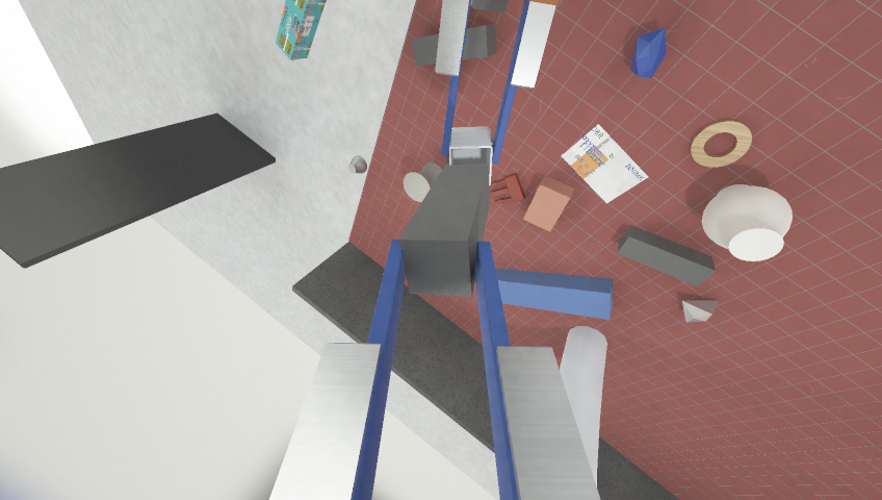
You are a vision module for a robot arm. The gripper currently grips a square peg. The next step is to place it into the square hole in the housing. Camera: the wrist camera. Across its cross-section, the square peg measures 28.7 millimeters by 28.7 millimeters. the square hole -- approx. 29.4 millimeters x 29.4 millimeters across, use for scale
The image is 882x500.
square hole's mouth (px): (470, 167)
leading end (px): (467, 185)
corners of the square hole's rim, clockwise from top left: (450, 148), (490, 147), (489, 185), (451, 185)
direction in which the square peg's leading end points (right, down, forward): [0.21, -0.54, 0.82]
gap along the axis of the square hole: 32.7 mm
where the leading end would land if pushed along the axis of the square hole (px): (467, 166)
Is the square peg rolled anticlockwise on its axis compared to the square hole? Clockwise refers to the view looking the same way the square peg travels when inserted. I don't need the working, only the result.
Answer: yes
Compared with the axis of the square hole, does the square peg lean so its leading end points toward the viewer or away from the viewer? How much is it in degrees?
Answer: 4° away
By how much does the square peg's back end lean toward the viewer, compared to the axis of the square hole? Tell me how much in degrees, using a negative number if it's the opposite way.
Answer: +4
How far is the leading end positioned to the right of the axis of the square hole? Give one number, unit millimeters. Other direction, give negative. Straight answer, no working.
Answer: -2.6
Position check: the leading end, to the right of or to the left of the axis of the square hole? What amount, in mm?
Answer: 2.6 mm left
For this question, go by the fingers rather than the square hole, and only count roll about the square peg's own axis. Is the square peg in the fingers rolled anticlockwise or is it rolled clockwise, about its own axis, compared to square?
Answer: anticlockwise
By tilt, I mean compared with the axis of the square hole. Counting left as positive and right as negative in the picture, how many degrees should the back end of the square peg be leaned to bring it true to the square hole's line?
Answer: -8°
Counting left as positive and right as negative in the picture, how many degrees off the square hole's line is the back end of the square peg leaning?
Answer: 8°
